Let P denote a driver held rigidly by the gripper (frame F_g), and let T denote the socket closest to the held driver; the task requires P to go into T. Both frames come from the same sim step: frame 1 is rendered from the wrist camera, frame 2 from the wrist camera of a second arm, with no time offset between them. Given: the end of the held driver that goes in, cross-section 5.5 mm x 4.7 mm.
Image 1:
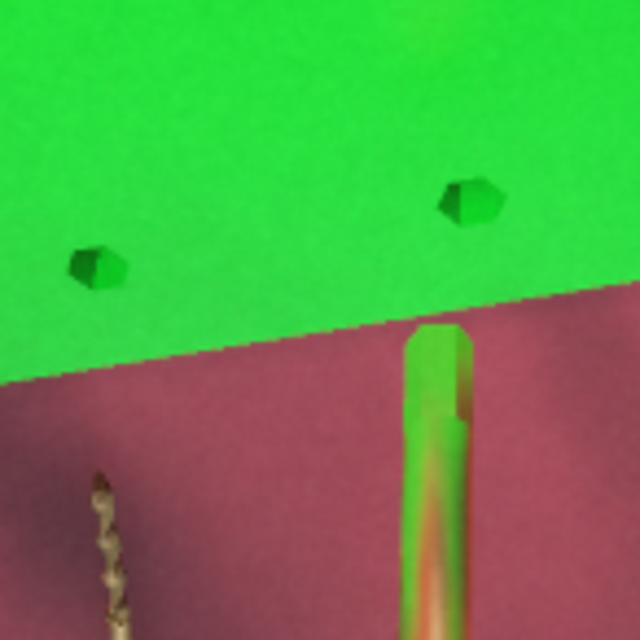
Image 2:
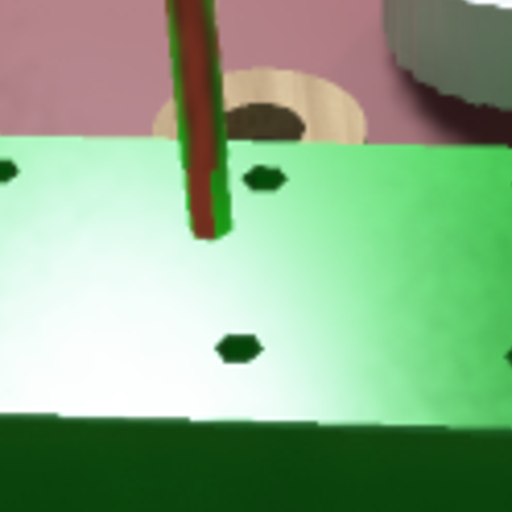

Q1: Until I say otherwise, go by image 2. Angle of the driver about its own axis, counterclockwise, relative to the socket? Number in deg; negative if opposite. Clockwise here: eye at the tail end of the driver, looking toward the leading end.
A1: -12
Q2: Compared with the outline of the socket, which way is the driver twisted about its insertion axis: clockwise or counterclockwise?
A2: It's twisted clockwise.
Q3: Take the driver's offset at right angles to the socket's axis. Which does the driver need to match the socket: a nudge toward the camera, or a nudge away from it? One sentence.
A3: It needs a nudge toward the camera.
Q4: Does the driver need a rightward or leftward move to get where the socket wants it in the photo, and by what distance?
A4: Rightward, 2 mm
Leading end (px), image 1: (439, 340)
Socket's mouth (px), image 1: (471, 202)
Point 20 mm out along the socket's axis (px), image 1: (474, 377)
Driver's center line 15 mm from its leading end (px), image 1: (437, 486)
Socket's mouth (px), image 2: (238, 348)
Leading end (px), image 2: (210, 229)
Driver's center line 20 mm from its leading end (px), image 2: (197, 83)
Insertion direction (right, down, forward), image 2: [0.03, 0.69, 0.73]
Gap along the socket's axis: 17 mm
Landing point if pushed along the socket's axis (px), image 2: (218, 341)
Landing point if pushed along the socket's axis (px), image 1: (439, 198)
